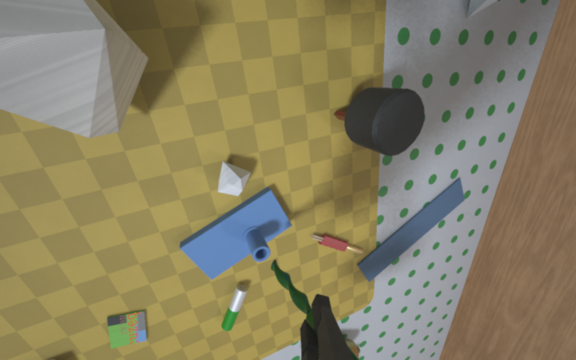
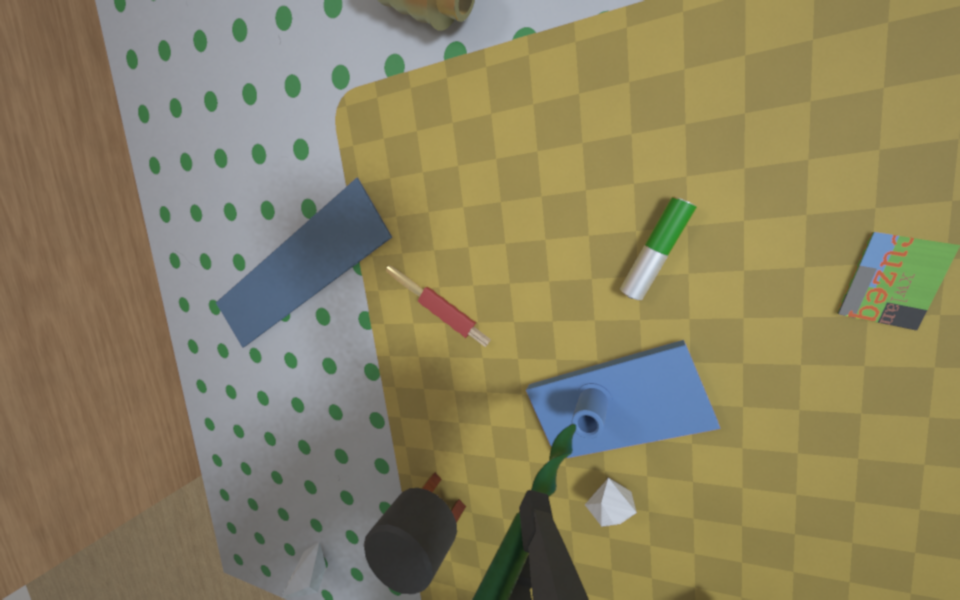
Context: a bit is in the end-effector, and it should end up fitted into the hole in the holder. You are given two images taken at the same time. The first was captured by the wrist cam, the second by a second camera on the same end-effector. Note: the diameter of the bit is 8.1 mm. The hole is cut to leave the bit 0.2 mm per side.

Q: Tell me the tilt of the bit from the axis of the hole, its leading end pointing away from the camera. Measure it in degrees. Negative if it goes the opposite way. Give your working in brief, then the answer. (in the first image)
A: If it were straight, the bit would be seen about 45° from end-on
It's seen about 41° from end-on
Its rear end leans 45 - 41 = 4° toward the camera, so its leading end points away from the camera
Answer: 4

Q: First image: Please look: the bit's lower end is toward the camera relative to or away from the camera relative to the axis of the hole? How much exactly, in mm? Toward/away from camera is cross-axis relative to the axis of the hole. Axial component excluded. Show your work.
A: The first image: leading end at (273, 264), hole at (261, 254)
The second image: leading end at (570, 430), hole at (587, 424)
Let g be the gap along the axis, d the offset away from the first image's camera, and s the offset to the right in the first image
s ≈ 4.4 mm
In the first image it looks 9.7 mm out along the axis: 0.66 g + 0.75 d - 0.01 s = 9.7
In the second image it looks 4.1 mm out along the axis: 0.51 g - 0.77 d + 0.39 s = 4.1
Solving: g = 10.4 mm, d = 3.8 mm
Answer: 3.8 mm away

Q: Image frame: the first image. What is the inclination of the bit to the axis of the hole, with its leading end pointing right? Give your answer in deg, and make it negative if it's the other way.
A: -7
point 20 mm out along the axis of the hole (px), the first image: (270, 273)
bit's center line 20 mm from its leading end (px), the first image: (287, 282)
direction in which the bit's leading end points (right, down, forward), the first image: [-0.46, -0.24, 0.85]
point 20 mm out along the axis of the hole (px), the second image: (580, 451)
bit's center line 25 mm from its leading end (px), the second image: (551, 471)
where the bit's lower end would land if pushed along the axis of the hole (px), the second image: (574, 417)
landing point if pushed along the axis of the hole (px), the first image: (269, 255)

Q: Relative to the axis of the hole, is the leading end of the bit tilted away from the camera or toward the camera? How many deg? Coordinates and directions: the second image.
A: 7° toward

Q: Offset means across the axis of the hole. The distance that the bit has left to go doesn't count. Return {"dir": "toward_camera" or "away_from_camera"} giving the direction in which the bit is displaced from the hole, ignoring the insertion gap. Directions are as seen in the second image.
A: {"dir": "toward_camera"}

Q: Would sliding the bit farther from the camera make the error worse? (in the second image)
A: No
